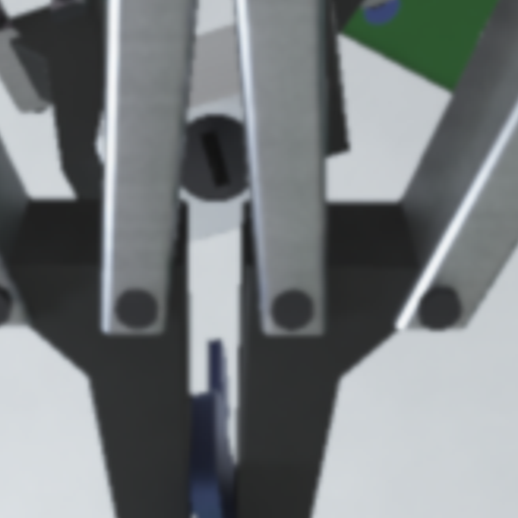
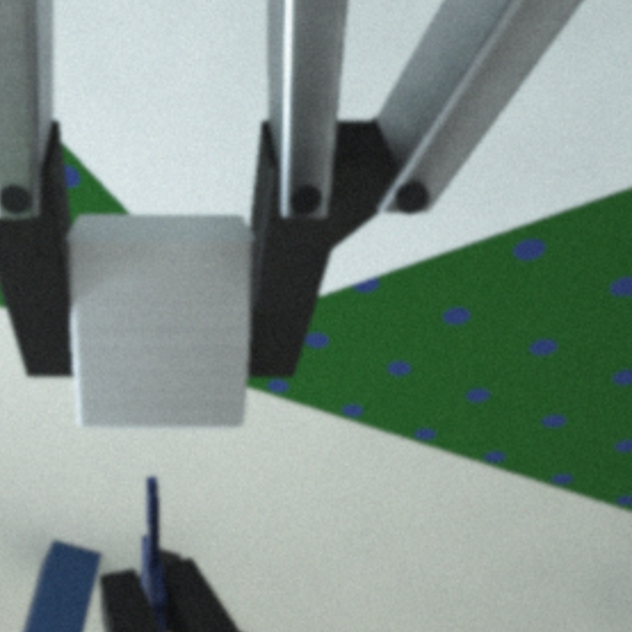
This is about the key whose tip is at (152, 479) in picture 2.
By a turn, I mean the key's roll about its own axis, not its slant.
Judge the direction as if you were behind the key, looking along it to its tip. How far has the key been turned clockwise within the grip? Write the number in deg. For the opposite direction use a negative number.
-10
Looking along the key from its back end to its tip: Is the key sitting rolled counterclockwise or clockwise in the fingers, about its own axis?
Counterclockwise
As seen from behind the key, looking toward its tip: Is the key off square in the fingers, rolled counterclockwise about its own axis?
Yes
